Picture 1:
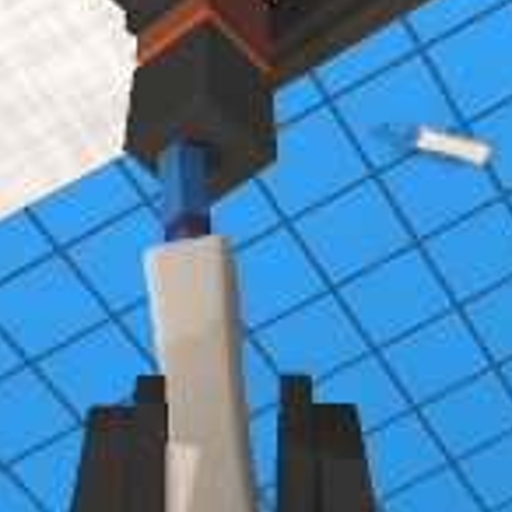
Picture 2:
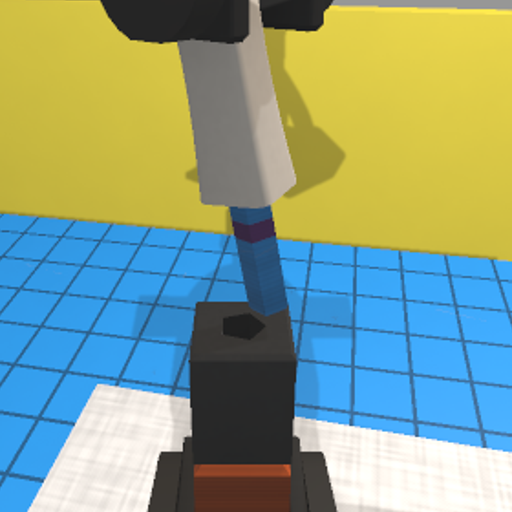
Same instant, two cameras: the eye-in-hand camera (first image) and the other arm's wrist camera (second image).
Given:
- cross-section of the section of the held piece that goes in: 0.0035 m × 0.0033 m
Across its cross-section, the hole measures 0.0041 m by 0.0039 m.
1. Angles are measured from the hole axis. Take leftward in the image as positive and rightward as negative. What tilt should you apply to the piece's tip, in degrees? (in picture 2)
10°
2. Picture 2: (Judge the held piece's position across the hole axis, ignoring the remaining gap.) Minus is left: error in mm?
2 mm
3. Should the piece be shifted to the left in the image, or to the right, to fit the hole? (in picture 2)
It should be shifted to the left.
